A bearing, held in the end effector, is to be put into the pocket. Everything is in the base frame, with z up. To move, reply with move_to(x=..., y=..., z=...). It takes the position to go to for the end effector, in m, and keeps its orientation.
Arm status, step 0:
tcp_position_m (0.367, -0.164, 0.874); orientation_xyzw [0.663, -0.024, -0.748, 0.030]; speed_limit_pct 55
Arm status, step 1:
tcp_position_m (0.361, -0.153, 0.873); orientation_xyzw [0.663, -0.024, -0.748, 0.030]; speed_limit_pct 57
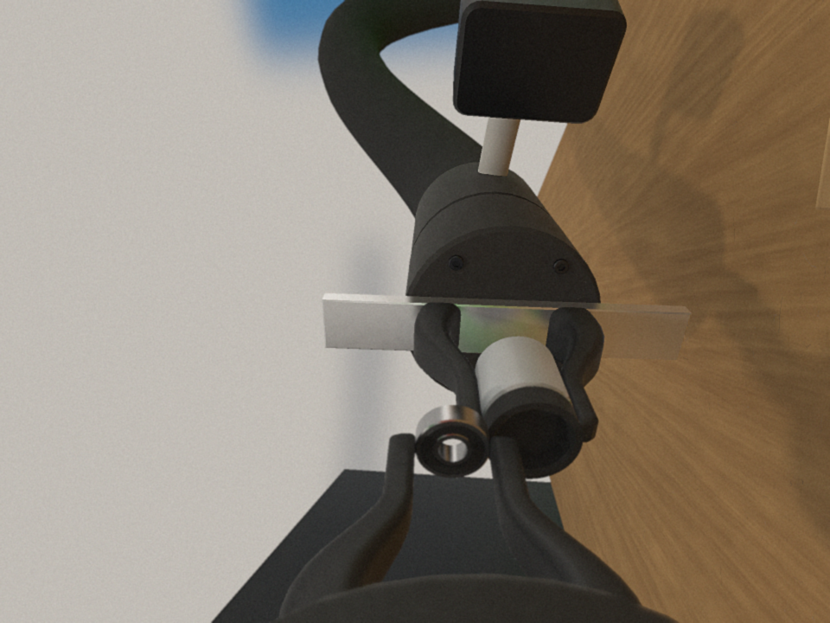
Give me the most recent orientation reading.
[0.663, -0.024, -0.748, 0.030]

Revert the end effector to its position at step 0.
move_to(x=0.367, y=-0.164, z=0.874)
